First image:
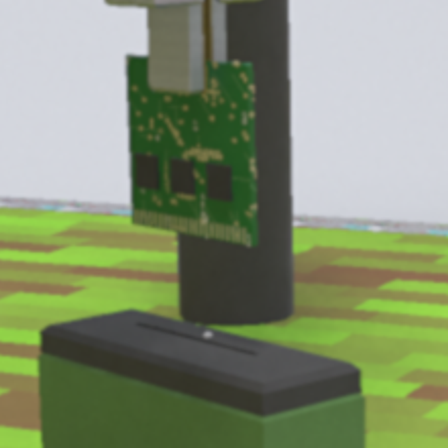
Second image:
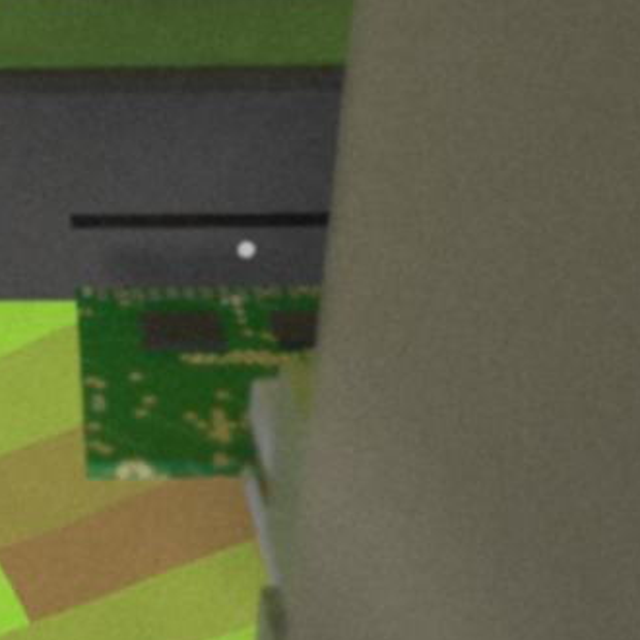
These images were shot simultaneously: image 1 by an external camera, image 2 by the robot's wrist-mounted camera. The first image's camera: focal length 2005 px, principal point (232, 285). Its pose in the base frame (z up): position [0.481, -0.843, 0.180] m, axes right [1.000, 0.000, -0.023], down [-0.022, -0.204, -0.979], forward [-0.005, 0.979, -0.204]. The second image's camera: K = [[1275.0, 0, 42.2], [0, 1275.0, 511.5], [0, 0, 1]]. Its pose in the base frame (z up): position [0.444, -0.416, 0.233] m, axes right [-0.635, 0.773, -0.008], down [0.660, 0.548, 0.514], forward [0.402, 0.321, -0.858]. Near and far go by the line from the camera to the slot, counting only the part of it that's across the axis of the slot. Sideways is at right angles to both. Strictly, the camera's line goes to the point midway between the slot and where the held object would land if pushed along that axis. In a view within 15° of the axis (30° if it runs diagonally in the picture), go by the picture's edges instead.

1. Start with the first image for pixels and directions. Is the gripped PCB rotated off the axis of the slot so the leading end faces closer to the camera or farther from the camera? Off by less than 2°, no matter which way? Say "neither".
neither
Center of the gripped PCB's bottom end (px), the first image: (192, 234)
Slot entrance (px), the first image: (195, 338)
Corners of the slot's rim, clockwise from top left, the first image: (134, 324), (140, 322), (260, 353), (254, 355)
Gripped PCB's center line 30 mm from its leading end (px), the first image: (188, 112)
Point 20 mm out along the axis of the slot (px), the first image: (193, 258)
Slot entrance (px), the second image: (248, 220)
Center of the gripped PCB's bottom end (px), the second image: (277, 291)
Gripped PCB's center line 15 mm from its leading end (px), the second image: (299, 343)
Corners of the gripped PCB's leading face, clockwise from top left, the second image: (79, 287), (477, 283), (474, 296), (79, 300)
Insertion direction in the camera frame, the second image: [0.01, -0.51, 0.86]
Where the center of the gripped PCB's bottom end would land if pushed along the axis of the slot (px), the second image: (248, 220)
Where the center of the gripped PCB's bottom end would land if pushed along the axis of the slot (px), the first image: (195, 338)
